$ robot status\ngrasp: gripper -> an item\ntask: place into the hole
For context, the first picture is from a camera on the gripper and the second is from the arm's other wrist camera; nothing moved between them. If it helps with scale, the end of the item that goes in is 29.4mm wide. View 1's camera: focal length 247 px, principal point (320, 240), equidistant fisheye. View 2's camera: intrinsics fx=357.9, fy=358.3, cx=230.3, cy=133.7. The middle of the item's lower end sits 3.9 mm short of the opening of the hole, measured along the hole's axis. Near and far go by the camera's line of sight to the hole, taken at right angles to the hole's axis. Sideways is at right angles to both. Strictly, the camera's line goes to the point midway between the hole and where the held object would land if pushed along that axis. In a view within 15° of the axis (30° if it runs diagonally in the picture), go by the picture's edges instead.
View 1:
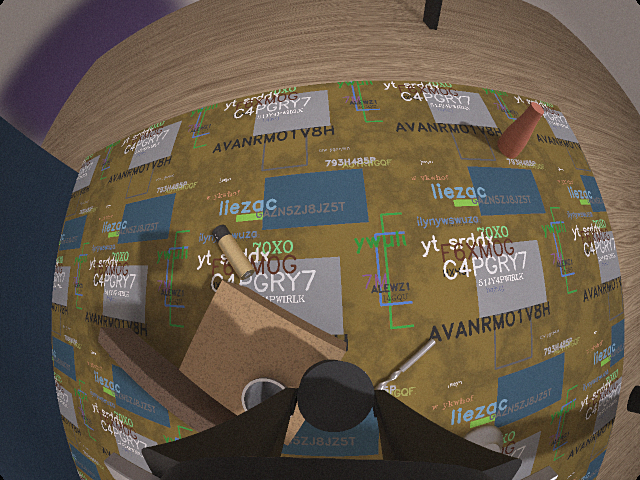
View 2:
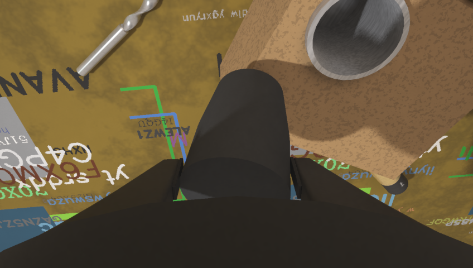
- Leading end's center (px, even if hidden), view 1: (326, 381)
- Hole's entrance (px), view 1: (266, 403)
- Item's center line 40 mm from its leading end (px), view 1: (336, 397)
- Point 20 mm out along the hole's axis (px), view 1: (255, 415)
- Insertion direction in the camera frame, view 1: [0.12, 0.28, 0.95]
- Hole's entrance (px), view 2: (357, 36)
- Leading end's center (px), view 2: (249, 95)
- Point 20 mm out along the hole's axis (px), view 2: (379, 67)
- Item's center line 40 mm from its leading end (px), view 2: (234, 190)
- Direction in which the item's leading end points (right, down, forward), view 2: [0.14, -0.74, 0.66]
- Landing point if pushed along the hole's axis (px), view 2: (248, 89)
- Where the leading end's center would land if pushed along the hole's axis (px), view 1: (326, 380)
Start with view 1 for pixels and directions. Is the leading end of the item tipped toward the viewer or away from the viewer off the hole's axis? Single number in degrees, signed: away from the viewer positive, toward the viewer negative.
12
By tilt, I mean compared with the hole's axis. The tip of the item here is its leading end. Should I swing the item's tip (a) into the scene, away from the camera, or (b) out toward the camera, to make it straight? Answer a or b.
b
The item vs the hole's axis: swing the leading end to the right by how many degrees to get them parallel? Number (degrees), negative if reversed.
6
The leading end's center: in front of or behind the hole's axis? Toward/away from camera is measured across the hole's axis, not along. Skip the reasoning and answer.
In front
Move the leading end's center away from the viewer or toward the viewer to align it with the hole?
Away
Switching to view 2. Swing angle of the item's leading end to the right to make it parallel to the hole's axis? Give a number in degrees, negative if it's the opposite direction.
-13
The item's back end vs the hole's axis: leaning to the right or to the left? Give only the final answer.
Left
